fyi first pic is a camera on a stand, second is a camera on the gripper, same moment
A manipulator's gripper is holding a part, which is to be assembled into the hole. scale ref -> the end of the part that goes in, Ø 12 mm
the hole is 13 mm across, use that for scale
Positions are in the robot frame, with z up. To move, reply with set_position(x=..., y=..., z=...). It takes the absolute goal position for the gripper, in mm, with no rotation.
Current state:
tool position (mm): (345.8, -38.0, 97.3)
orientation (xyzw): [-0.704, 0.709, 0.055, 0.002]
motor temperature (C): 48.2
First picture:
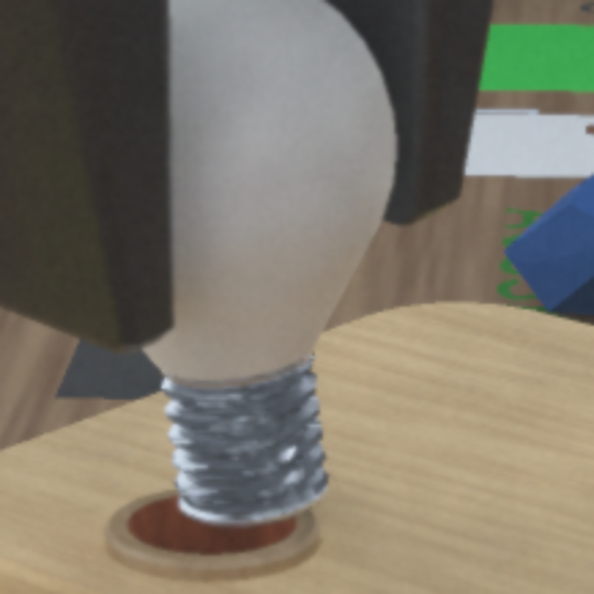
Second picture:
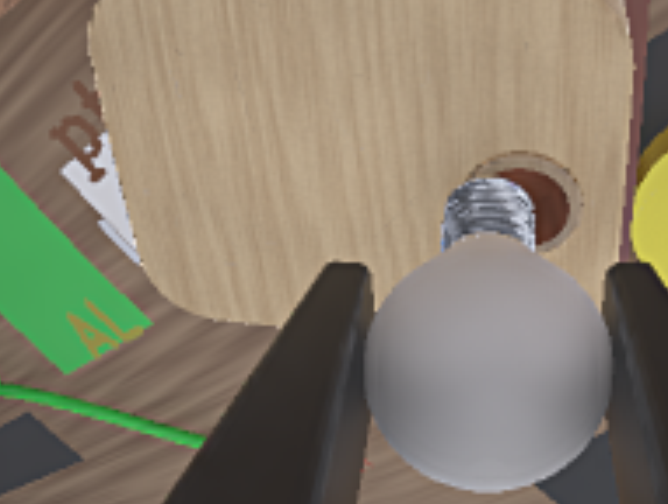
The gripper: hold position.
set_position(x=345.8, y=-38.0, z=97.3)

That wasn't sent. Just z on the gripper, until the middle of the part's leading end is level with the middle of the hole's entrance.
set_position(x=345.8, y=-38.0, z=96.5)
